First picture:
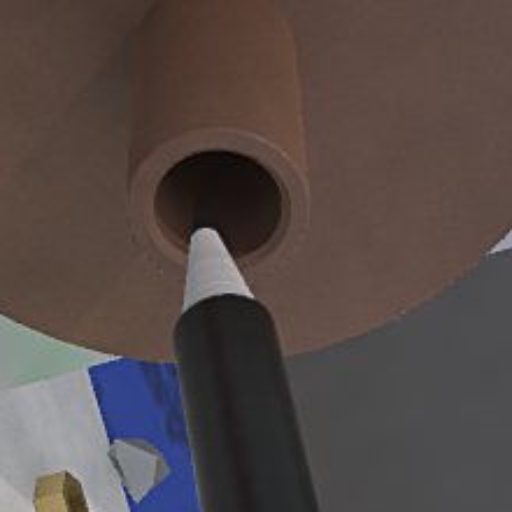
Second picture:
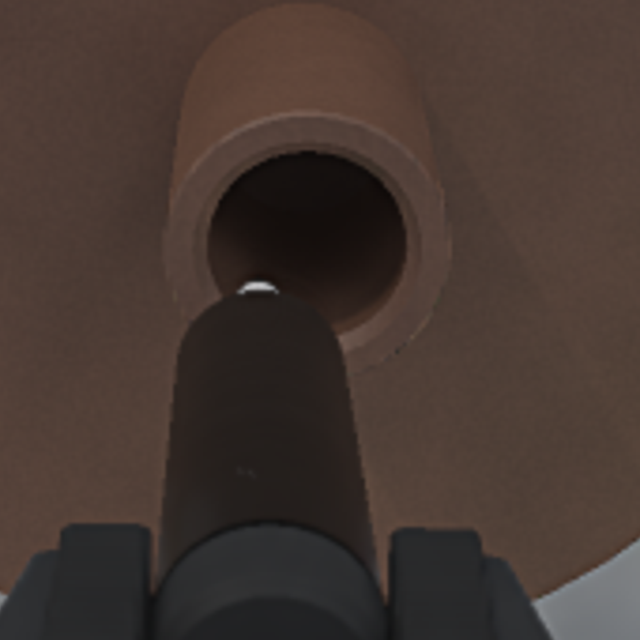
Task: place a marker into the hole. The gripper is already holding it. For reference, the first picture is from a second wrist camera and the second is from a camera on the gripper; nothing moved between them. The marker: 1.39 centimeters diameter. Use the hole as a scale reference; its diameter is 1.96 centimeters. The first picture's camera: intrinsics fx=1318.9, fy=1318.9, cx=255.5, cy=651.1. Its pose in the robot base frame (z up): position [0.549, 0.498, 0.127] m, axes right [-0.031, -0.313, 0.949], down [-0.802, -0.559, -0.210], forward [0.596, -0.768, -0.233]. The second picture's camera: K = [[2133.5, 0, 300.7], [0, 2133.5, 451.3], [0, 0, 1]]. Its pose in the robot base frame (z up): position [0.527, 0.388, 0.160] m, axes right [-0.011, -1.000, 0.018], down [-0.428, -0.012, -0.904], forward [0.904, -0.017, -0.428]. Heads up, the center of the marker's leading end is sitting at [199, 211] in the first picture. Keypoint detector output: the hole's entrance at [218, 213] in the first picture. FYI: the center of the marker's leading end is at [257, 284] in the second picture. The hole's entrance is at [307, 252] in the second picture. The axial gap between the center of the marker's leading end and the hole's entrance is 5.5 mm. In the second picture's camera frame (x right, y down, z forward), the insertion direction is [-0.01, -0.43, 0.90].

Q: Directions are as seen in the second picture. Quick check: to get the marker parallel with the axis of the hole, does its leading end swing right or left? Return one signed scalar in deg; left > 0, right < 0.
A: -1.0
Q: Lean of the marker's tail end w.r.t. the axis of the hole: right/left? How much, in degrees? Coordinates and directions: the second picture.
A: Right, 1.0°
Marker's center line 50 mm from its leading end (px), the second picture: [263, 456]
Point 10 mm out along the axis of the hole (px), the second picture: [308, 289]
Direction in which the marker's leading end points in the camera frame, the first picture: [-0.14, -0.78, 0.61]
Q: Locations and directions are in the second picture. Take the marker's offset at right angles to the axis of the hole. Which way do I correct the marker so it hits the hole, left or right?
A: right
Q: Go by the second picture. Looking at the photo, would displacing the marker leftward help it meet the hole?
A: No
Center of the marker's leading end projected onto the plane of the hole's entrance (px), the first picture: [199, 189]
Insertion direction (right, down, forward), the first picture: [-0.03, -0.80, 0.60]
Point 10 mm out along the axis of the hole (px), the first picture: [219, 254]
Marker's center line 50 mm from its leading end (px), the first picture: [246, 446]
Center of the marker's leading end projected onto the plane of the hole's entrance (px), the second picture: [258, 264]
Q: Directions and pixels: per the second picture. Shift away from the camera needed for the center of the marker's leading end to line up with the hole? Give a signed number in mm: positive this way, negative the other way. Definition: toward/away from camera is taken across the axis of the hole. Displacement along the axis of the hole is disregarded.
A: -1
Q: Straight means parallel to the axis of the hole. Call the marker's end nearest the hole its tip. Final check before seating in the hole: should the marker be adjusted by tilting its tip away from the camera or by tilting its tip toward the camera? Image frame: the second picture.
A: It should be adjusted by tilting its tip 6.5° toward the camera.
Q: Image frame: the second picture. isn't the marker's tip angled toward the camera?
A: no
